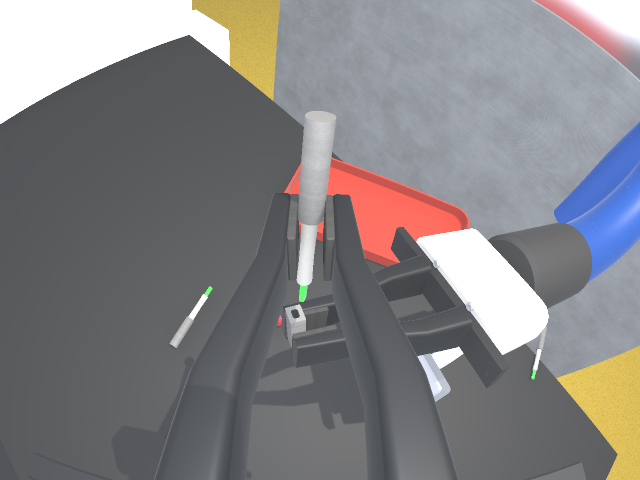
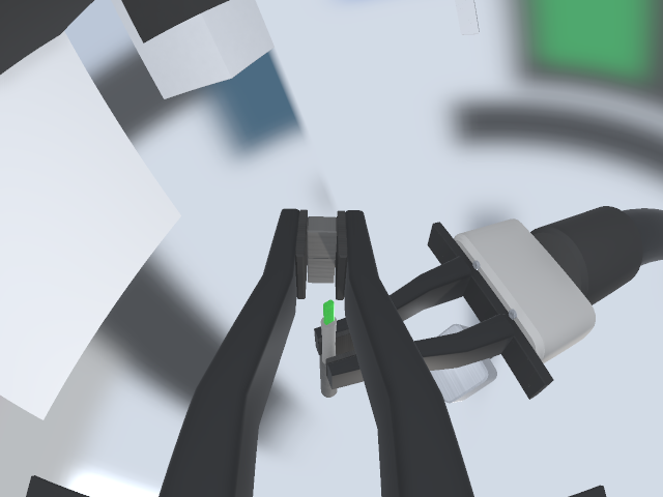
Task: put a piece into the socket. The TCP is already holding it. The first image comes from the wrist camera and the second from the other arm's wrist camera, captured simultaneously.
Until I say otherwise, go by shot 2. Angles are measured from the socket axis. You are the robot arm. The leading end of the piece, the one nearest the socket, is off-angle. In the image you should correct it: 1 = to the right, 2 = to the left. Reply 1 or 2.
1
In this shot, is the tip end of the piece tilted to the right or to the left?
It's tilted to the left.
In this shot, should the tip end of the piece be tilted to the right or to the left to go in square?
It should be tilted to the right.
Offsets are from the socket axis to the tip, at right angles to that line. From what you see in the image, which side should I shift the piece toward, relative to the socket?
The left
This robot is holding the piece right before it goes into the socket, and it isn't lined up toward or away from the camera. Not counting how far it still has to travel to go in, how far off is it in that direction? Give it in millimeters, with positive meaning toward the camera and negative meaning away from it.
+2.5 mm
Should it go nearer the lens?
No
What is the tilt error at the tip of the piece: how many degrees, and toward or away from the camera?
4° away from the camera
